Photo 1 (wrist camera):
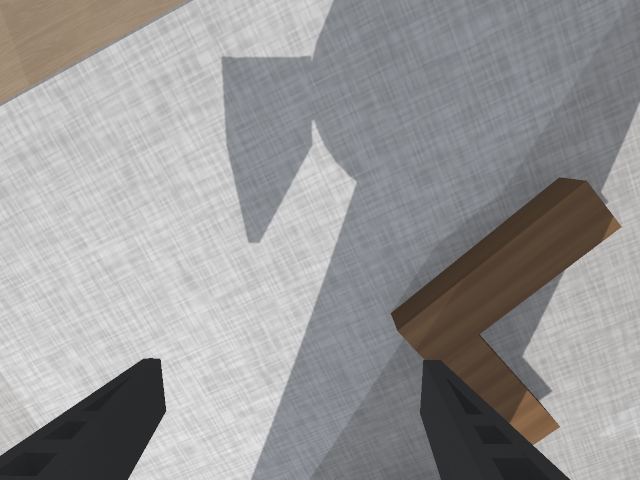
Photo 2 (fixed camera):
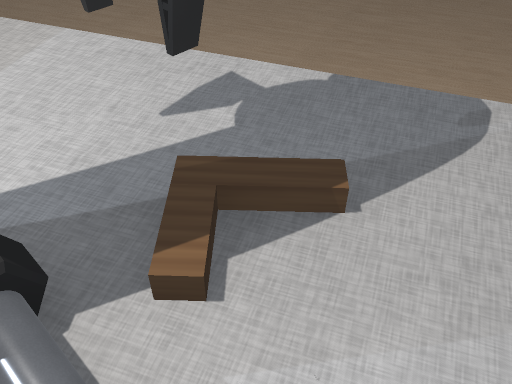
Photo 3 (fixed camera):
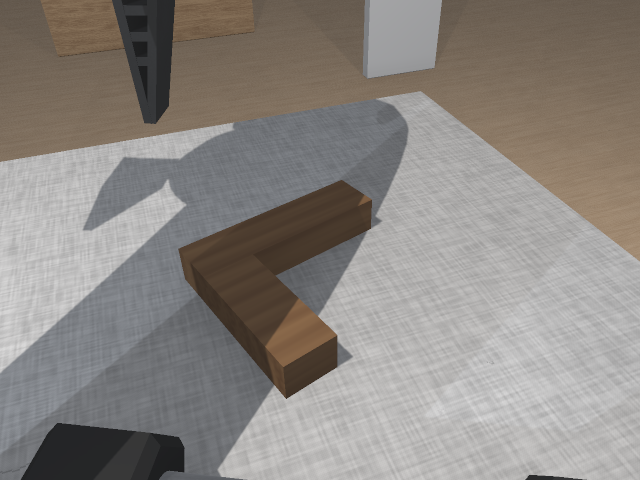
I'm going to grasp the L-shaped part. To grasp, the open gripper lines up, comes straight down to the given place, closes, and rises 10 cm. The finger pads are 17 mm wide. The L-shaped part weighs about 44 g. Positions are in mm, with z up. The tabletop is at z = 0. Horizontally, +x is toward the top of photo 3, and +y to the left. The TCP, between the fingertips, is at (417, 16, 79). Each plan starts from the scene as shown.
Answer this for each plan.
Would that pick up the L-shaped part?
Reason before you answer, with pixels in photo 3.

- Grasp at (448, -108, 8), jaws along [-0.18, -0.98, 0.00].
Open fingertips: (292, 200) and (426, 212)
Their height above the table: 8 mm
Way in: clear.
The fingers overlap it by 10 mm from their tips.
They meet a corner or a slope.
That's too steep for friction to hold.
Answer: No

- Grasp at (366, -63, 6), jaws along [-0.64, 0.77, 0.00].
Open fingertips: (185, 365) and (326, 283)
Their height above the table: 6 mm
Way in: clear.
The fingers overlap it by 13 mm from their tips.
Width at the pads: 25 mm
Once gripped, the pads press on it head-on.
Weight: about 44 g
Center of mass: (276, 266), 31 mm horizontally from the middle of where it's gripped
The pads can hold that.
Answer: Yes
